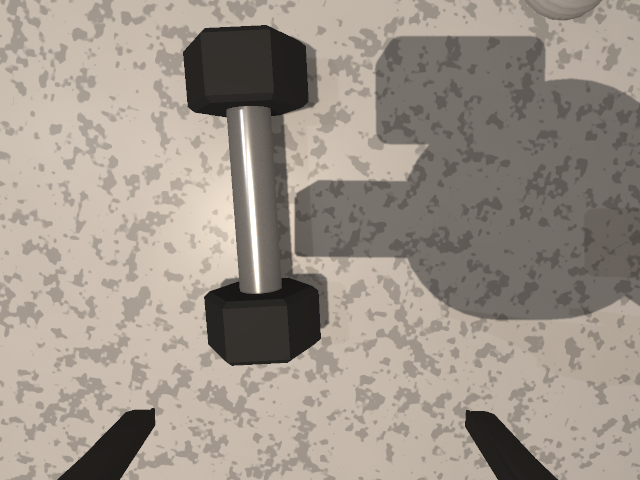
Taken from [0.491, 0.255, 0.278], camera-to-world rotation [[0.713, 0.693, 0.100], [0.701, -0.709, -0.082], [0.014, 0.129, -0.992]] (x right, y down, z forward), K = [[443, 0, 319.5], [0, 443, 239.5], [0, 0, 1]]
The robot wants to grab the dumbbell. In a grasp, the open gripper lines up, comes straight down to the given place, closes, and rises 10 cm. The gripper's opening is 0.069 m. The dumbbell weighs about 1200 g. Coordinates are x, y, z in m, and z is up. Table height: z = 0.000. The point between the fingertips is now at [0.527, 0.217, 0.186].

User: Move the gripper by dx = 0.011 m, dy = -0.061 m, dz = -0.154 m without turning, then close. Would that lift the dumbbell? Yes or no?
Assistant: No
